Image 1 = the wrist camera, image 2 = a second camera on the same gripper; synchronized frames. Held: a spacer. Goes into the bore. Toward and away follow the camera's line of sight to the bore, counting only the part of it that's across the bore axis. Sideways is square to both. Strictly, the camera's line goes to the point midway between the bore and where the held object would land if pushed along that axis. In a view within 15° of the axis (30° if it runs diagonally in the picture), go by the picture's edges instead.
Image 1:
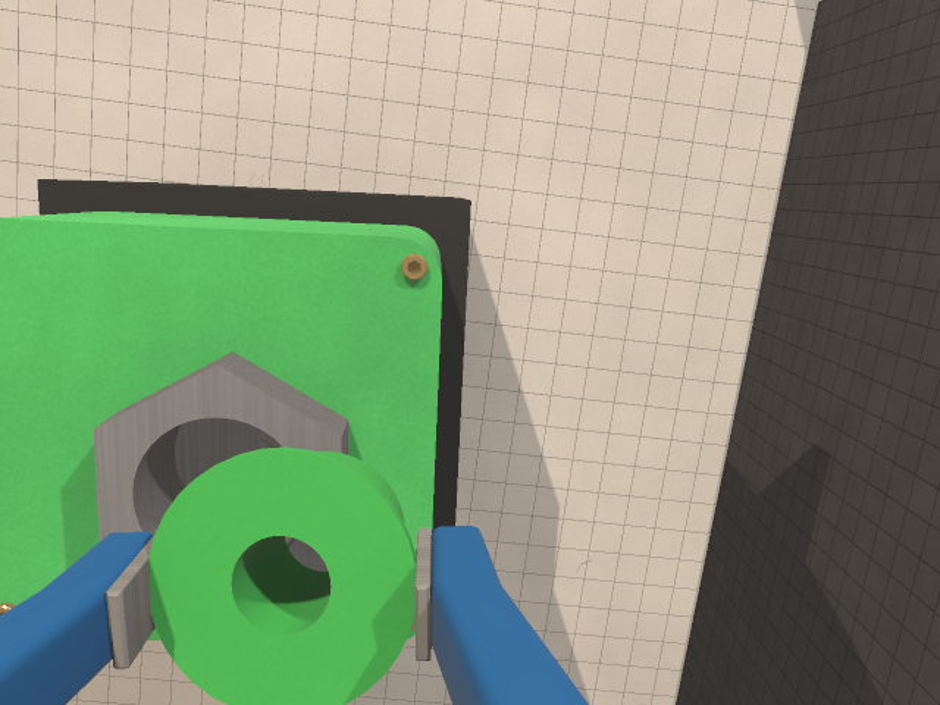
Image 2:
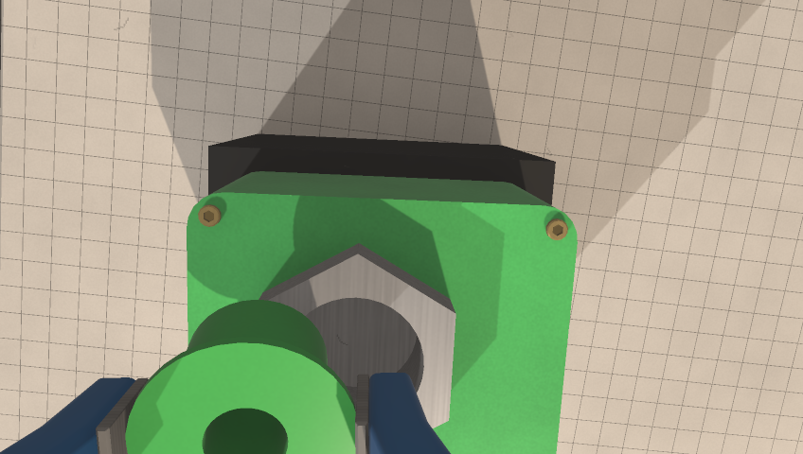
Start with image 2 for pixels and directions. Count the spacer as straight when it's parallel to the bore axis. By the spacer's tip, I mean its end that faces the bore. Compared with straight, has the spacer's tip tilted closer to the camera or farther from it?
Closer to the camera.

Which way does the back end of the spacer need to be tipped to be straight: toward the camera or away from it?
The back end needs to be tipped toward the camera.

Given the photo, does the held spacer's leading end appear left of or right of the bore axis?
left

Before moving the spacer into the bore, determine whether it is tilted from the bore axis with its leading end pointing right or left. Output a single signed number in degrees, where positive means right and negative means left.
-7

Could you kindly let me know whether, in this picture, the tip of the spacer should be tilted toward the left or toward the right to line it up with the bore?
The tip should be tilted toward the right.
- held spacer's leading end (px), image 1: (324, 531)
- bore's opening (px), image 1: (219, 499)
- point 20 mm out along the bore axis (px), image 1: (185, 548)
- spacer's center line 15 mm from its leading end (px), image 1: (302, 558)
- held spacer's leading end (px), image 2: (257, 362)
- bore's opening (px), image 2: (353, 365)
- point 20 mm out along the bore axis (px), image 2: (350, 405)
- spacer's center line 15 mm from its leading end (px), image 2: (251, 403)
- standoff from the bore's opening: 6.6 mm
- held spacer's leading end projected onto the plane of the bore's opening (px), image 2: (263, 350)
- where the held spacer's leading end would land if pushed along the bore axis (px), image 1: (329, 516)
